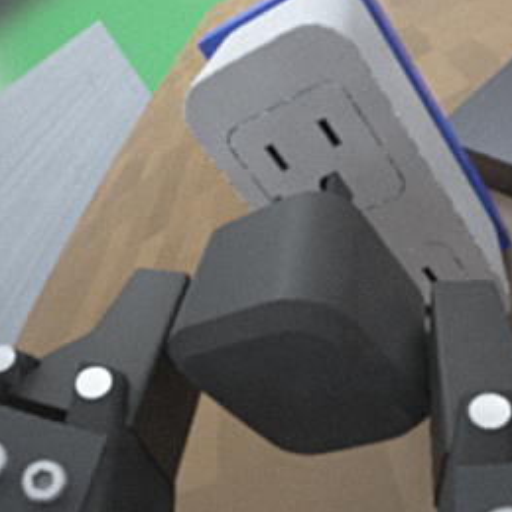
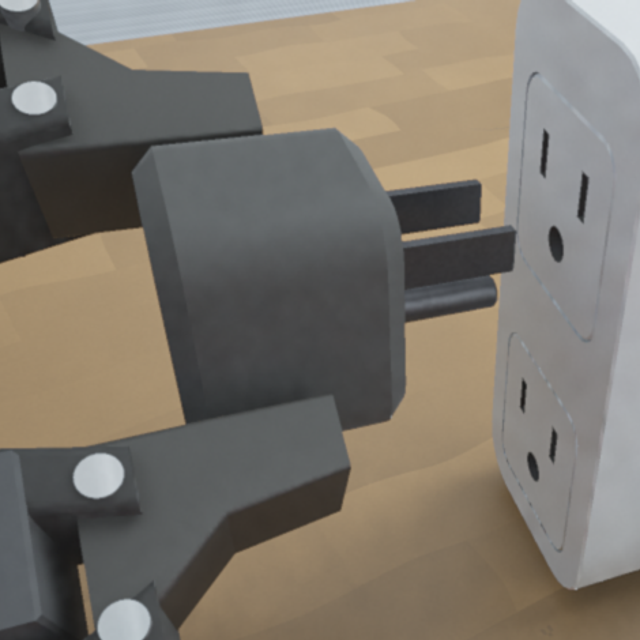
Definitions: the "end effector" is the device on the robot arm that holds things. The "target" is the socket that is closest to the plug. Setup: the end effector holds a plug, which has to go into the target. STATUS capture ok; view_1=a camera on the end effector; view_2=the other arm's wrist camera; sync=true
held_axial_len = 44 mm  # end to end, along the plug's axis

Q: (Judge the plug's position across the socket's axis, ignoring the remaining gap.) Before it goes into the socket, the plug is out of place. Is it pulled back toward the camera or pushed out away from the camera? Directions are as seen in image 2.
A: Pushed out
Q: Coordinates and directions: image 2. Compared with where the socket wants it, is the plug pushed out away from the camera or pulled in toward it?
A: Pushed out
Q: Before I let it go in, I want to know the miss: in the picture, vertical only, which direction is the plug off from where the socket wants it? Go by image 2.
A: Down
